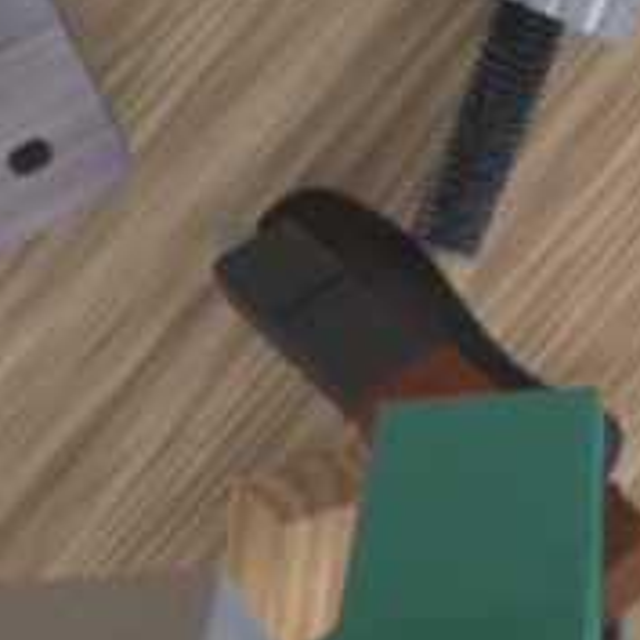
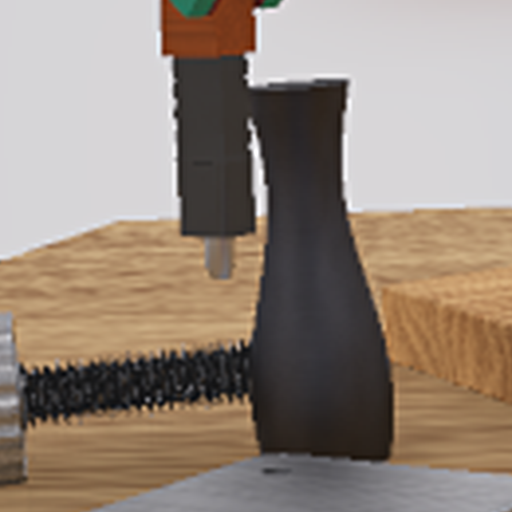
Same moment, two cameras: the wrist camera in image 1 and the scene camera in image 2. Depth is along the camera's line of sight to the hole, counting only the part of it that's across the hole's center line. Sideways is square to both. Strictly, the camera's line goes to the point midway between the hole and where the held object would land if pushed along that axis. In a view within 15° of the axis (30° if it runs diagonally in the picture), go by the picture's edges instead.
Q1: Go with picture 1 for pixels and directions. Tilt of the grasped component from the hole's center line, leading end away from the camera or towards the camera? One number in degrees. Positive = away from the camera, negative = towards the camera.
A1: -1
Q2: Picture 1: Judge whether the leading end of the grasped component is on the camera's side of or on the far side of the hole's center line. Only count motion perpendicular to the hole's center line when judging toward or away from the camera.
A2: Far side
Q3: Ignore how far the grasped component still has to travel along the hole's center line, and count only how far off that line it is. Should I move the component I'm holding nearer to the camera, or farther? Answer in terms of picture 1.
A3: I should move it nearer.
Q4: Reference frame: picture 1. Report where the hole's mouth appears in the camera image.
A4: (30, 157)
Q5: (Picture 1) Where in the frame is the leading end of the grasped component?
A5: (228, 233)
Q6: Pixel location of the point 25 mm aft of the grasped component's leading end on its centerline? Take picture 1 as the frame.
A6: (359, 354)
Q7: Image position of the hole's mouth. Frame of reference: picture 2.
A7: (276, 471)
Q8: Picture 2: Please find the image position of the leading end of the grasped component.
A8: (220, 278)
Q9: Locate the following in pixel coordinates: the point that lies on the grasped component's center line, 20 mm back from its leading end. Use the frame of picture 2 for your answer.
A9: (213, 144)
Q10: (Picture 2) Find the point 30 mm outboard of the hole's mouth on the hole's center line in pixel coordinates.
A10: (258, 270)
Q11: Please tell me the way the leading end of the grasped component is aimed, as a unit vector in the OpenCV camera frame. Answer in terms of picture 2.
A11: [0.03, 1.00, 0.09]
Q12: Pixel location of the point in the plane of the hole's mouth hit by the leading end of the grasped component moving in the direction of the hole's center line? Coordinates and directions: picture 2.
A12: (237, 464)
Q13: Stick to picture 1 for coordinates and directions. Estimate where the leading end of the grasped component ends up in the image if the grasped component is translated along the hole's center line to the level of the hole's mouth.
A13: (102, 127)
